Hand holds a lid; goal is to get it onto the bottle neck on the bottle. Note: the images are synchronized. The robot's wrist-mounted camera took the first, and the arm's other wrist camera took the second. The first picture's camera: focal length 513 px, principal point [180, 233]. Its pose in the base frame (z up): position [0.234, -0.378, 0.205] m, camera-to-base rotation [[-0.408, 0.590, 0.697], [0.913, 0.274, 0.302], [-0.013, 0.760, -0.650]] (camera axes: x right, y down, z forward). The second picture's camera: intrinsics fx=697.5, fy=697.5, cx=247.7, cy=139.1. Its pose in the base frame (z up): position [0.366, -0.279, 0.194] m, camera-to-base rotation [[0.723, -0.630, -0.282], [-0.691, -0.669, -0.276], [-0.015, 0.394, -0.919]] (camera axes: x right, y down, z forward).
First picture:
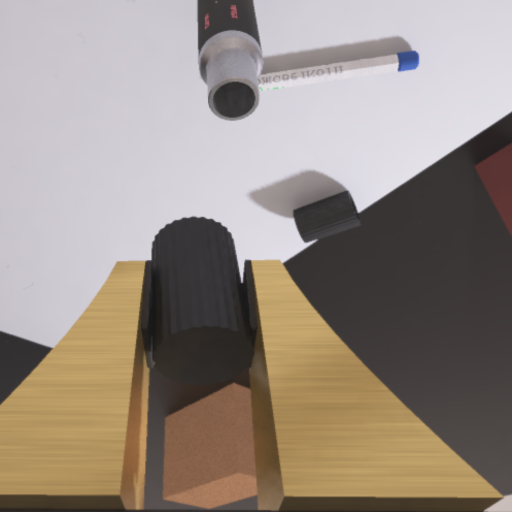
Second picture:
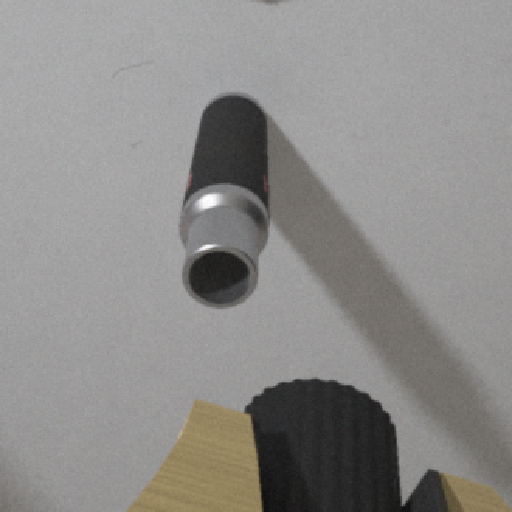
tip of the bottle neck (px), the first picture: [233, 100]
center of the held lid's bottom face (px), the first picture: [192, 247]
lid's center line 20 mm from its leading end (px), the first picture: [199, 311]
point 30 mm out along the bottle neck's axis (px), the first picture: [240, 172]
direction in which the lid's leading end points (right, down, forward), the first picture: [-0.05, -0.67, 0.74]
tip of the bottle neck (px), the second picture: [219, 278]
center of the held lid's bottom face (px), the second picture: [317, 433]
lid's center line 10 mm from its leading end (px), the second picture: [314, 505]
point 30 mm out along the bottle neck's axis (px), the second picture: [209, 390]
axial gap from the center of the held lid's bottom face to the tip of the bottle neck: 44.5 mm
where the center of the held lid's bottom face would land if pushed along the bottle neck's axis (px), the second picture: [299, 249]
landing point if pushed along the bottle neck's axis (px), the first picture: [192, 132]

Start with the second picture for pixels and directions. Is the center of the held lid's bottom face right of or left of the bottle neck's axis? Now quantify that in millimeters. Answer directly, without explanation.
15.2 mm right

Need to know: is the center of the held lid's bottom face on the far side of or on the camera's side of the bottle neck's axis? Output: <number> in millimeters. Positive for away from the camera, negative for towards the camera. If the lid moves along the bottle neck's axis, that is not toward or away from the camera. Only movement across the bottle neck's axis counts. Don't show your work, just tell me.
-6.4

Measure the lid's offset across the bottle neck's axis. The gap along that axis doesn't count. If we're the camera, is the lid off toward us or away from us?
toward us

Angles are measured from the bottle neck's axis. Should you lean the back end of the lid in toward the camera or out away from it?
toward

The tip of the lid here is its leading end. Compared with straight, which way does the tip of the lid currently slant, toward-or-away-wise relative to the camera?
Toward the camera

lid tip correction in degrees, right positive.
-6

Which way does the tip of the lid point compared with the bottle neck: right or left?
Right
